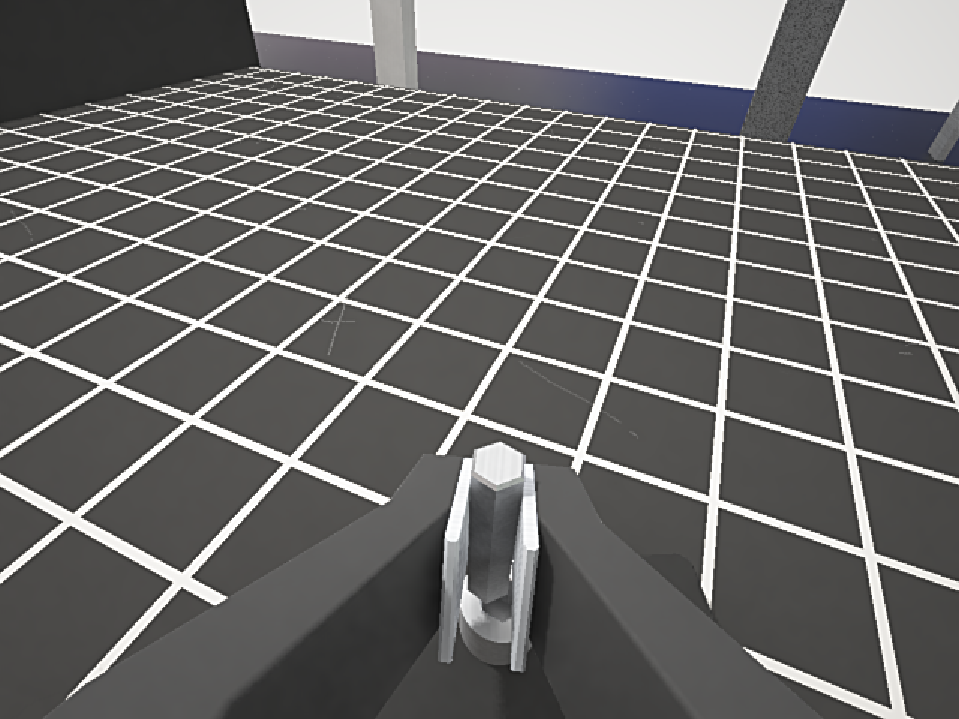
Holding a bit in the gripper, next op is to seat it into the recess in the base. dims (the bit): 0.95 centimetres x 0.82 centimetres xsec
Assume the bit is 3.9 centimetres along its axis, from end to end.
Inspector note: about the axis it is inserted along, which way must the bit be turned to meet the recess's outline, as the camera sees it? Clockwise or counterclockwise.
counterclockwise

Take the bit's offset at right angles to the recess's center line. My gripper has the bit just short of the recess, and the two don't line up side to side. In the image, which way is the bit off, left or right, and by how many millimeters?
Left, 3.2 mm

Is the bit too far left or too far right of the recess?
left

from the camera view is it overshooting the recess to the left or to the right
to the left
